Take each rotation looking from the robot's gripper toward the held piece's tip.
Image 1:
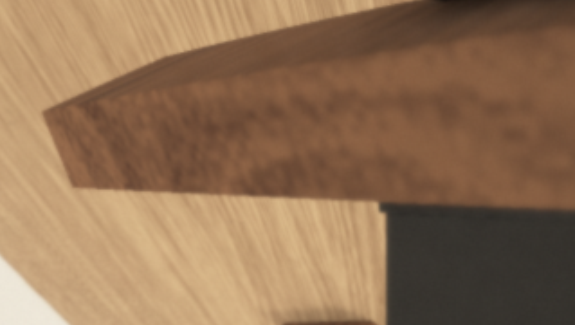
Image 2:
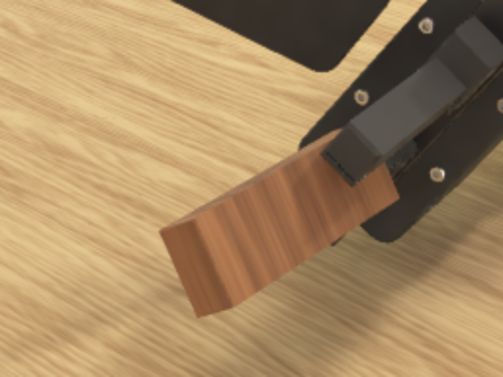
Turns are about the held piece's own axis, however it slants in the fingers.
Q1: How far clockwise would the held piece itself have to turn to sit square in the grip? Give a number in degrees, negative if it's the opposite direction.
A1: 23

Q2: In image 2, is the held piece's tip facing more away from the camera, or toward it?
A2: Toward

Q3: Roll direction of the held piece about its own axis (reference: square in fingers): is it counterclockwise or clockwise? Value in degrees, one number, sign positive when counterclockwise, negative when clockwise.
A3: 23
